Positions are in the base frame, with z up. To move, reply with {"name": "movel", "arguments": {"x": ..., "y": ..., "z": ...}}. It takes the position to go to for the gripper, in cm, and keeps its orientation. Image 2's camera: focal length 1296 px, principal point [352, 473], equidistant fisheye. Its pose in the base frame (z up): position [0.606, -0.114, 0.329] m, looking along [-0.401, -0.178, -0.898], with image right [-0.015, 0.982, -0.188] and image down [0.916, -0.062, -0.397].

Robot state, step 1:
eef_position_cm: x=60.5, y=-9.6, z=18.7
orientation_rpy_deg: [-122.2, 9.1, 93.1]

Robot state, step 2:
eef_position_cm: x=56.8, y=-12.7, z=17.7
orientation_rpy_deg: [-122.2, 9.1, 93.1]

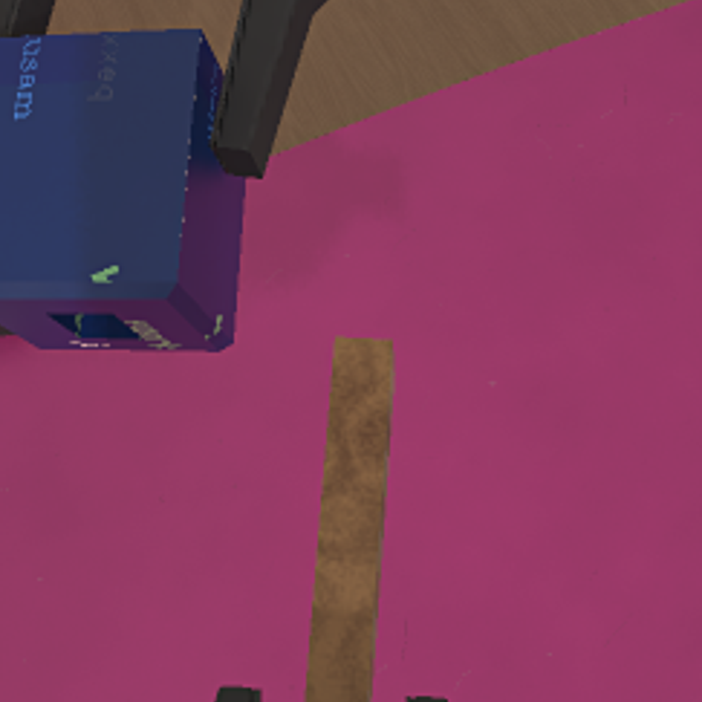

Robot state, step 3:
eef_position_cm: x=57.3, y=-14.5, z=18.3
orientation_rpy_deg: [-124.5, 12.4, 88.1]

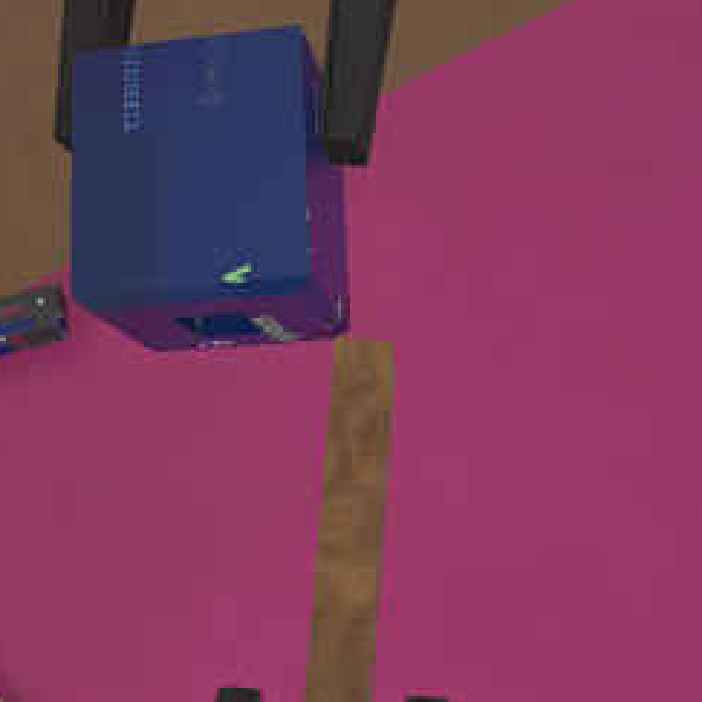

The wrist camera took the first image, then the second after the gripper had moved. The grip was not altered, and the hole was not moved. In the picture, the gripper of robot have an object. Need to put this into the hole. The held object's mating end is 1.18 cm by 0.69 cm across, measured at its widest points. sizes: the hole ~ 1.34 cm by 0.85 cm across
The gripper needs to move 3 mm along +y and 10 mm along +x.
{"name": "movel", "arguments": {"x": 58.3, "y": -14.2, "z": 18.3}}
